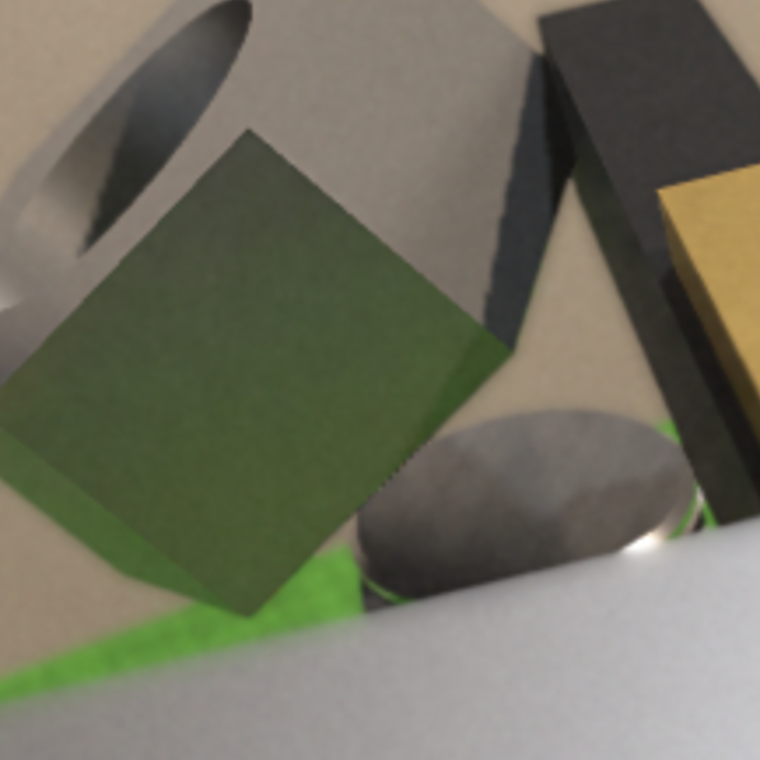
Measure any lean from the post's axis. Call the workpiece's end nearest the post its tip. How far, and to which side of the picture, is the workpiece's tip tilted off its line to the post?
33.3° to the right

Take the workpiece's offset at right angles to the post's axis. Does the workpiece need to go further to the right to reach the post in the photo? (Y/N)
Y

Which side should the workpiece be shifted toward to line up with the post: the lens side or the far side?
the lens side
